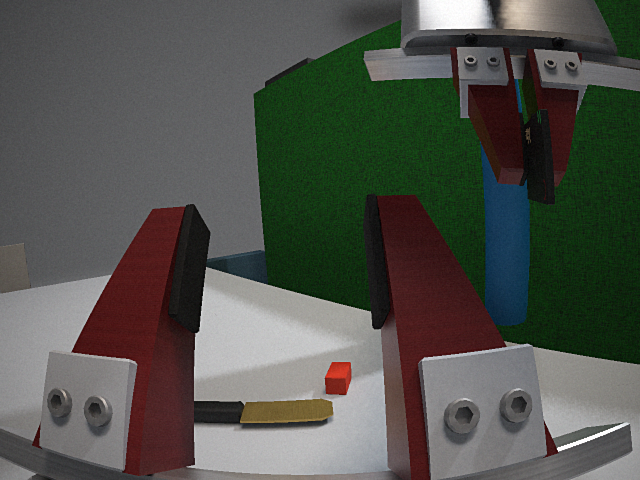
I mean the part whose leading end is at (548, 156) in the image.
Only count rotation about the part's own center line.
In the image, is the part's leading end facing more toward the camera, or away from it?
Toward
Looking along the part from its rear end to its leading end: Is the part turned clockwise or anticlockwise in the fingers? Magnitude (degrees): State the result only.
Clockwise, 4°
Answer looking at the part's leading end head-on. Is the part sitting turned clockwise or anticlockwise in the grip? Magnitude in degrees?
Anticlockwise, 4°
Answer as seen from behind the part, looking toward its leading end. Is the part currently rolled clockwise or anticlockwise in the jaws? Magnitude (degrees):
Clockwise, 4°
